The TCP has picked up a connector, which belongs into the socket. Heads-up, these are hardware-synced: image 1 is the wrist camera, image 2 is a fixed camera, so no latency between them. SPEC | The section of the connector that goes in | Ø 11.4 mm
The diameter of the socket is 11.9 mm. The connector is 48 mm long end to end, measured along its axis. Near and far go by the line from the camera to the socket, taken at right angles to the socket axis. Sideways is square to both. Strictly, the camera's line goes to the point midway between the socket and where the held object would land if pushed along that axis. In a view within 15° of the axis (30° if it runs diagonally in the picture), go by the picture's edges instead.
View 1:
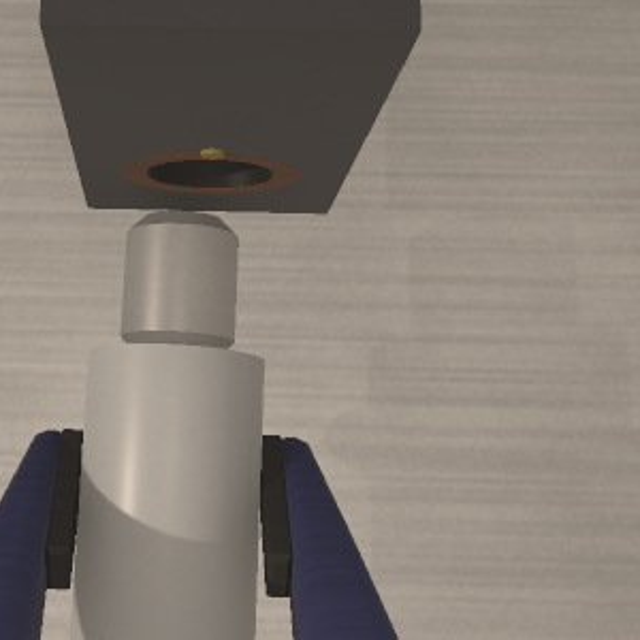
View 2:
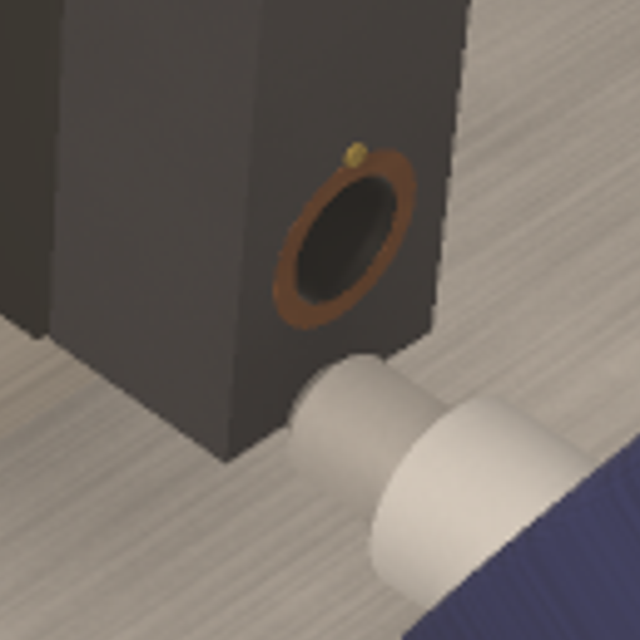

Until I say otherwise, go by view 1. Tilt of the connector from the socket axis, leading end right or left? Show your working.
Leading end at [183, 219]
30 mm back along its center line: [168, 523]
If it were straight, that would be at [177, 523]
The difference has a component of 9.0 px left
At about 10.35 px/mm, that's 9.0 / 10.35 = 0.9 mm
Its tail end leans asin(0.9 / 30) = 2° that way, so its leading end points right
=> right
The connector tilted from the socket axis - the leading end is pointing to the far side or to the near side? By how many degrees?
far side, 2°
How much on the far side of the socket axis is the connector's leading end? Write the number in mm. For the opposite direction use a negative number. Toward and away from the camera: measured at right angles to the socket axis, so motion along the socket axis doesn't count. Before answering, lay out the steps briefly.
View 1: leading end at [183, 219], socket at [209, 174]
View 2: leading end at [322, 404], socket at [345, 239]
Let g be the gap along the axis, d the offset away from view 1's camera, and s the offset to the right in view 1
s ≈ -2.5 mm
In view 1 it looks 4.7 mm out along the axis: 0.97 g + 0.22 d = 4.7
In view 2 it looks 12.3 mm across the axis (down is positive): 0.67 d - 0.74 s = 12.3
Solving: g = 1.3 mm, d = 15.6 mm
=> 15.6
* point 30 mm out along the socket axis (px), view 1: [204, 510]
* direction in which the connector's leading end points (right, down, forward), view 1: [0.06, -0.96, 0.28]
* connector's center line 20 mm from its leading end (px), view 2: [502, 529]
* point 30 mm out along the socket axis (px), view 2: [634, 429]
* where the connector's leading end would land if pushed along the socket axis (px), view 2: [312, 396]
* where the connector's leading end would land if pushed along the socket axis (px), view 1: [183, 207]
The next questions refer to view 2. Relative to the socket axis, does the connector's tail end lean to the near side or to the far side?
near side
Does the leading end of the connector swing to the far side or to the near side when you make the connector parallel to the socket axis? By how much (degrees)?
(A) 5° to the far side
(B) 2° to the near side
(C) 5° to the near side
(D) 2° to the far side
B
